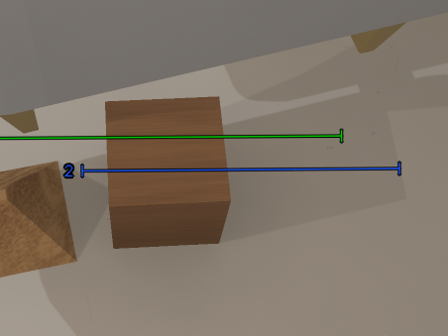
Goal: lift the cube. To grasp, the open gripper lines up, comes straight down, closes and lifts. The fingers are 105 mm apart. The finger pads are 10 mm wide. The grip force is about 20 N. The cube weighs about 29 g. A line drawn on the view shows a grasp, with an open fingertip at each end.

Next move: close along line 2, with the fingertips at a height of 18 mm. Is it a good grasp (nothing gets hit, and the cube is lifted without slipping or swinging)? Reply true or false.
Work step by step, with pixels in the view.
Open fingertips: (82, 170) and (399, 168)
Way in: clear.
The fingers overlap it by 18 mm from their tips.
Width at the pads: 35 mm
Once gripped, the pads press on it head-on.
Weight: about 29 g
Center of mass: (164, 175), 2 mm horizontally from the middle of where it's gripped
The pads can hold that.
Answer: true
